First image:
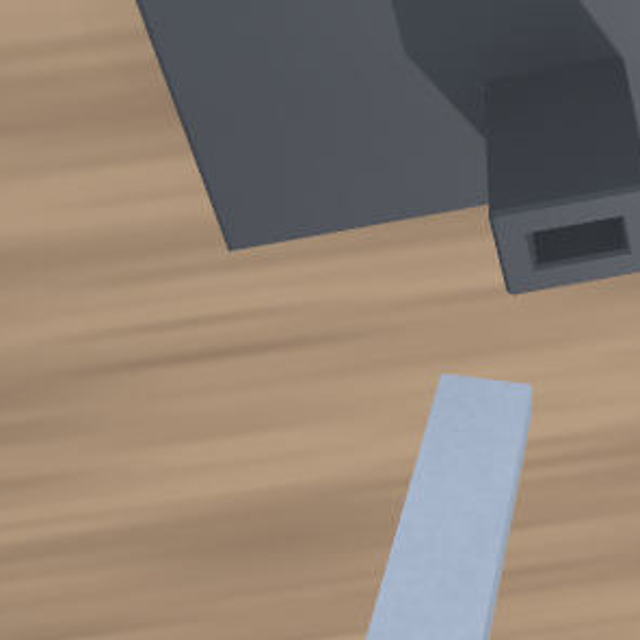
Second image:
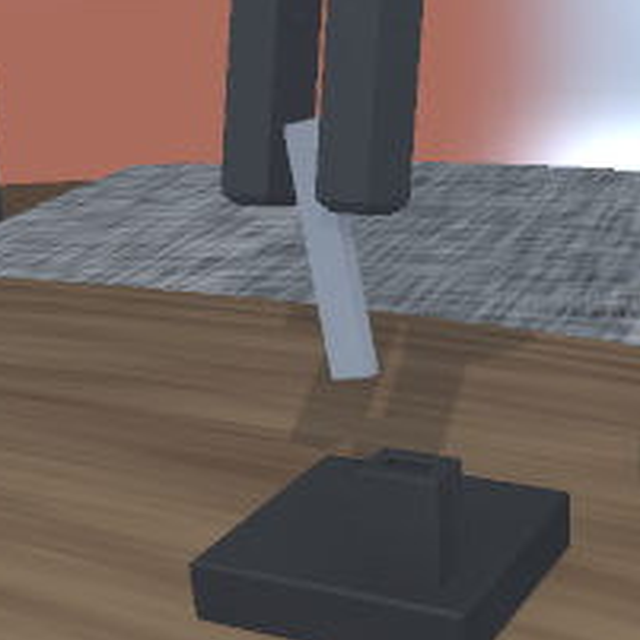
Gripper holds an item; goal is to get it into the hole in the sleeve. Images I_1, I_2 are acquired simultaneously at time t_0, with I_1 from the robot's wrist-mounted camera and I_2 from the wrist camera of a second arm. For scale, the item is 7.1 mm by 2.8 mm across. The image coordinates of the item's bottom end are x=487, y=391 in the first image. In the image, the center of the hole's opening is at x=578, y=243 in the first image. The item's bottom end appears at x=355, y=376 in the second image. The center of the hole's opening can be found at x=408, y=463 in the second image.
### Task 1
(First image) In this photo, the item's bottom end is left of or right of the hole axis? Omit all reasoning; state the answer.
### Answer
left
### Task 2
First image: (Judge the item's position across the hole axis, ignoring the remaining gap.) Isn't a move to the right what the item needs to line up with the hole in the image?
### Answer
Yes
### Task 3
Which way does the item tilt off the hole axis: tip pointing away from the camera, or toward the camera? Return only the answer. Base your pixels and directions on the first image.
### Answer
away
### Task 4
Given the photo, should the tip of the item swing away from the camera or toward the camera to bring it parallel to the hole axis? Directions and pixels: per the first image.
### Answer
toward
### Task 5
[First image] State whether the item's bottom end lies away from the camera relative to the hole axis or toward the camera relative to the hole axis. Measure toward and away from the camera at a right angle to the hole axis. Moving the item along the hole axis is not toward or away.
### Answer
away
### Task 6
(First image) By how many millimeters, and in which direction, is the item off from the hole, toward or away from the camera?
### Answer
1 mm away from the camera
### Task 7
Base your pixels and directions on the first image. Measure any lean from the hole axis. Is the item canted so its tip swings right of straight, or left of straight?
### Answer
Right
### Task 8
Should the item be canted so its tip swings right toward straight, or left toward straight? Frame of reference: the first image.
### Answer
Left
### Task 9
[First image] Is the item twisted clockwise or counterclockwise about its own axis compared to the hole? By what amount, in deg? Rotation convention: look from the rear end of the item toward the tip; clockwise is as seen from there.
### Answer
10° clockwise
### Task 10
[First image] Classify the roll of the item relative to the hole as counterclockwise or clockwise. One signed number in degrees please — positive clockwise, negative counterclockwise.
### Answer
10
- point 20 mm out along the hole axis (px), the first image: x=605, y=445
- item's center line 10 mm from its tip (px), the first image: x=460, y=502
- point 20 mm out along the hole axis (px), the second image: x=402, y=343
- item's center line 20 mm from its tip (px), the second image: x=331, y=252
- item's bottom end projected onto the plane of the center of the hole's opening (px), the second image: x=361, y=456
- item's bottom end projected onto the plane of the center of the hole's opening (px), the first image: x=482, y=260
